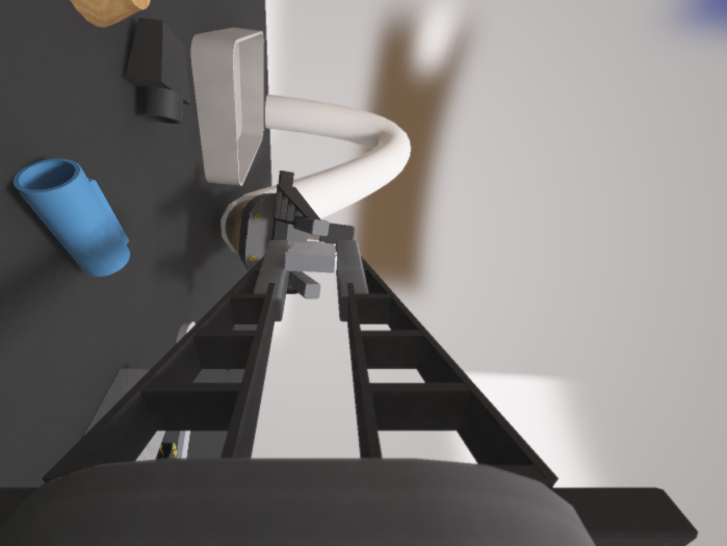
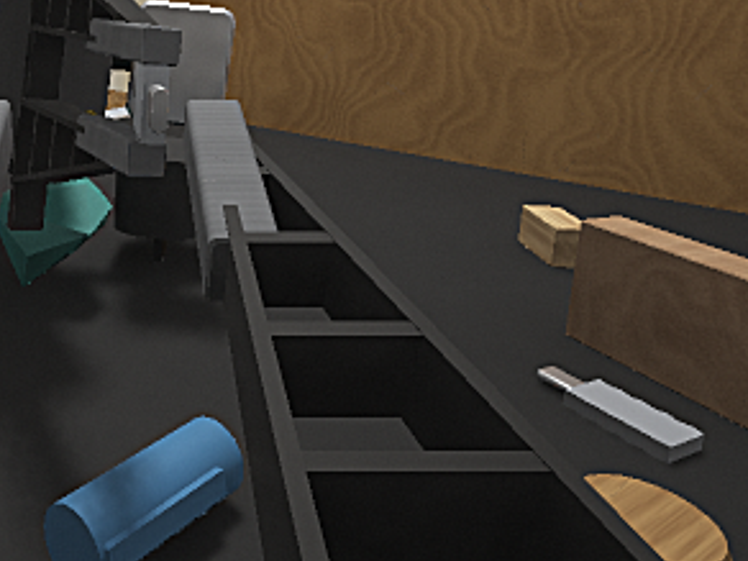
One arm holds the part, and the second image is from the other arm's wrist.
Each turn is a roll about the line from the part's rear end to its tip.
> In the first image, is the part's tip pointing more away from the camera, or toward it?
away
